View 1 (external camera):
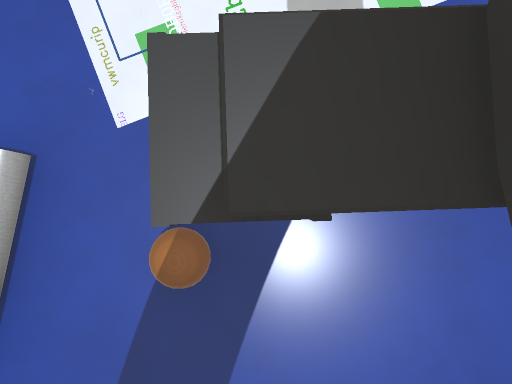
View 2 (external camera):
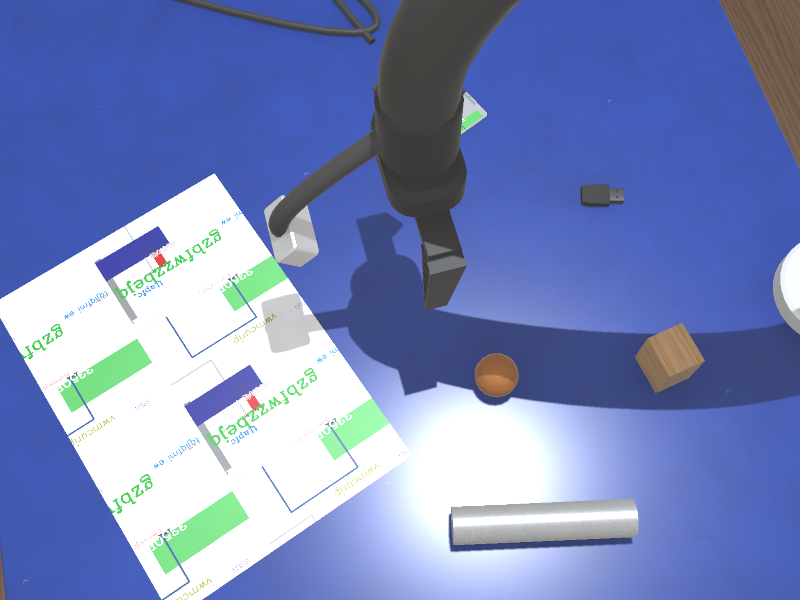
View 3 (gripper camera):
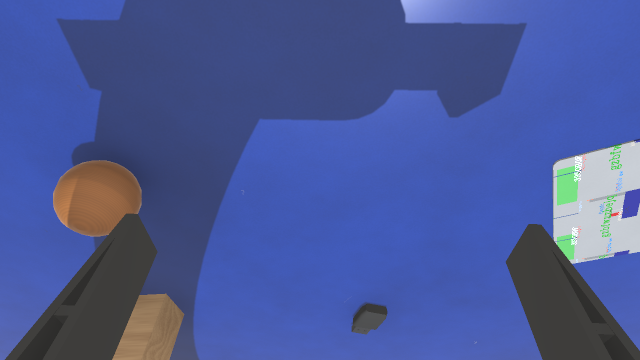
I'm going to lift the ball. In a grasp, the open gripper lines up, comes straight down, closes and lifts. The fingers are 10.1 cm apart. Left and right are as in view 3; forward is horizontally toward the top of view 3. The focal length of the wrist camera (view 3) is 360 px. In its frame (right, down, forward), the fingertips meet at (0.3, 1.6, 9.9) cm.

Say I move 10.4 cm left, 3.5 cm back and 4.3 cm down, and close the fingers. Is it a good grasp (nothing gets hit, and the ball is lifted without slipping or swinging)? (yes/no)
yes
